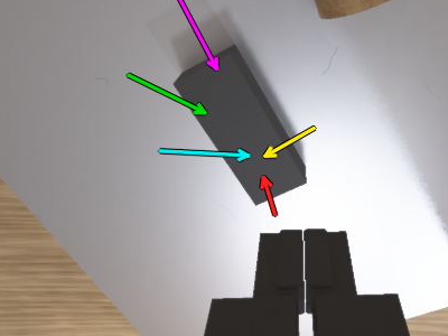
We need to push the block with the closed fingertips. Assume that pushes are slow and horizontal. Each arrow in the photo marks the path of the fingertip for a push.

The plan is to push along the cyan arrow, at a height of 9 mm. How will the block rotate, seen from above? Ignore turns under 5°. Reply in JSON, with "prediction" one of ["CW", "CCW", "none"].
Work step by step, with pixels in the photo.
The push goes from (160, 151) to (248, 155).
In the photo, it goes mostly right.
The center of mass is at (245, 129).
The push's line passes below the center of mass.
Pushing right, below the center of mass, turns it counterclockwise.
Answer: {"prediction": "CCW"}
